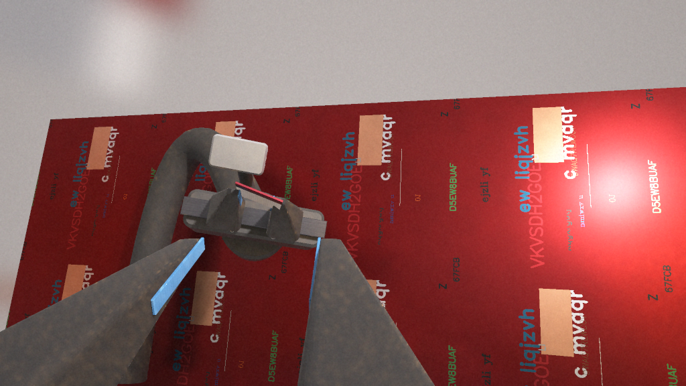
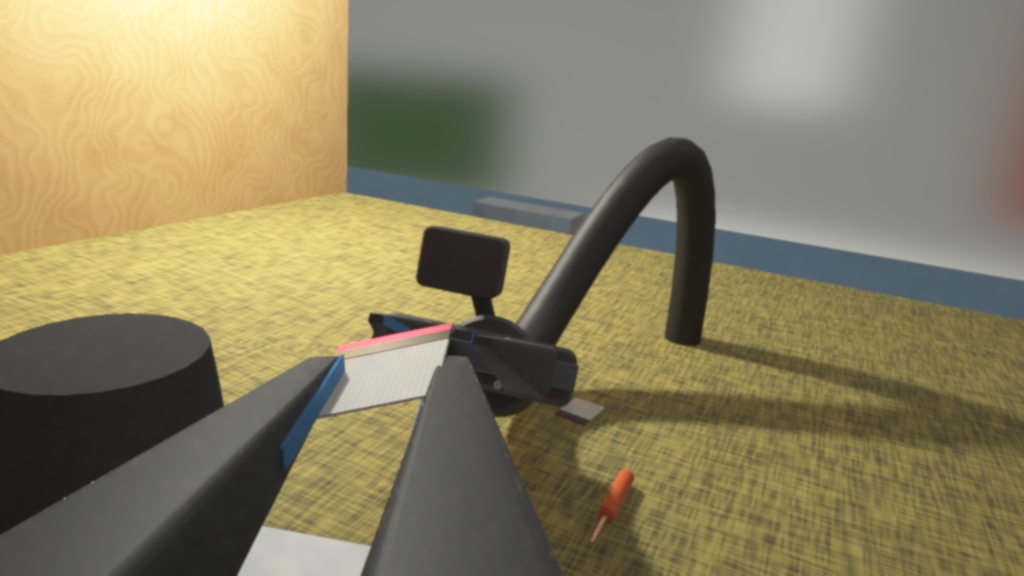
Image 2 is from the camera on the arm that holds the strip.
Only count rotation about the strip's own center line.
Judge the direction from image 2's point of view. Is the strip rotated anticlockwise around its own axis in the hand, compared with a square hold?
yes
